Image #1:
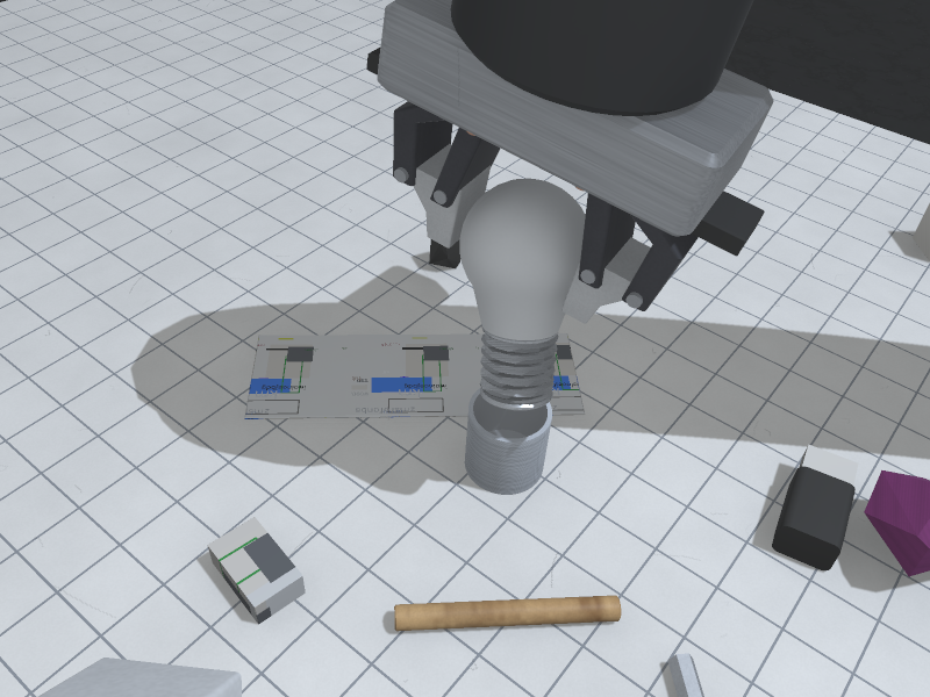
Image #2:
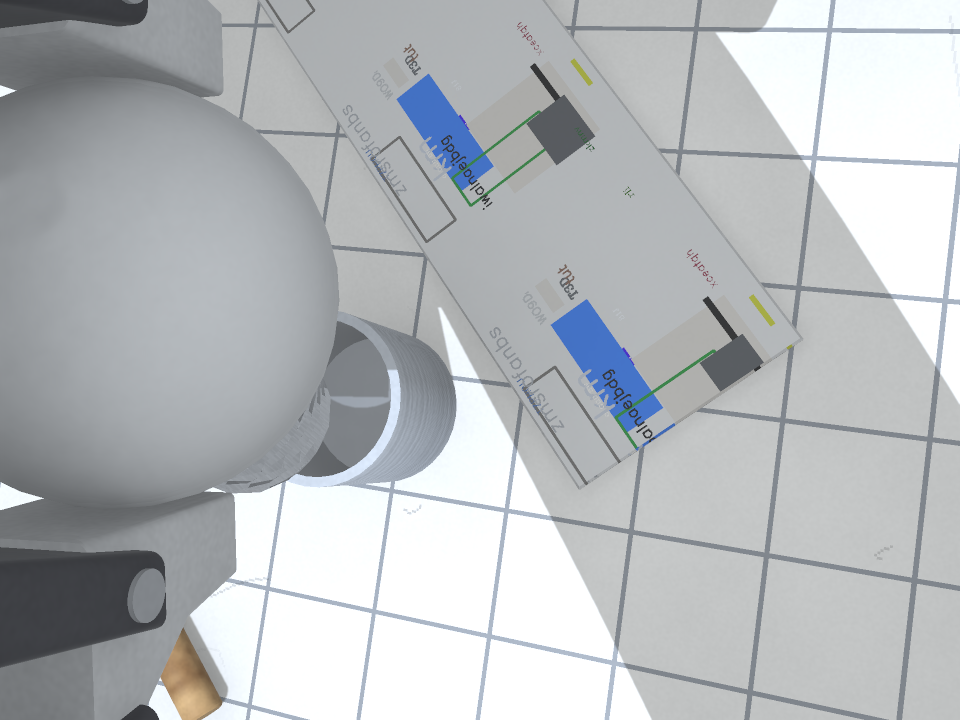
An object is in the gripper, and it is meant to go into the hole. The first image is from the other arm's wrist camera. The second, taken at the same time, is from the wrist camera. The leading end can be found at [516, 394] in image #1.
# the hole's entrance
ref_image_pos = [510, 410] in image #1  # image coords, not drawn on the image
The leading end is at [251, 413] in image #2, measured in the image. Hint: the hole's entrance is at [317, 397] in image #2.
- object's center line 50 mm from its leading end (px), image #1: [525, 256]
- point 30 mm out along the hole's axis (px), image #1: [517, 350]
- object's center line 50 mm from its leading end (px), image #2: [138, 307]
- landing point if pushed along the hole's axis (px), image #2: [293, 416]
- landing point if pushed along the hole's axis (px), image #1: [512, 421]

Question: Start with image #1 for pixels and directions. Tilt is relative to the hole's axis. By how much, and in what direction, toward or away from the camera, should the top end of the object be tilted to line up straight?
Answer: 19° toward the camera

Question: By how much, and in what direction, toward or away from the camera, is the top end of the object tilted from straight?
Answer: 19° away from the camera

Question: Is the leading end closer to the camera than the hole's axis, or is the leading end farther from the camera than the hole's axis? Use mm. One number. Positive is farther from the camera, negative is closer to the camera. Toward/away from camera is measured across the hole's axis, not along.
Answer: -5.4

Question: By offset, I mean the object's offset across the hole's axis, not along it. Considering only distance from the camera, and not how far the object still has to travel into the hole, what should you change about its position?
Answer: Move it farther from the camera

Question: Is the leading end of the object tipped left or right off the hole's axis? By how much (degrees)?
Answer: right, 3 degrees

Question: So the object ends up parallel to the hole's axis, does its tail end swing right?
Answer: yes

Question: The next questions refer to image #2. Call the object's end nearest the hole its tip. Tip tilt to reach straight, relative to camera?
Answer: 16° toward the camera.

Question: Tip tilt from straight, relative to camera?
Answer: 16° away from the camera.
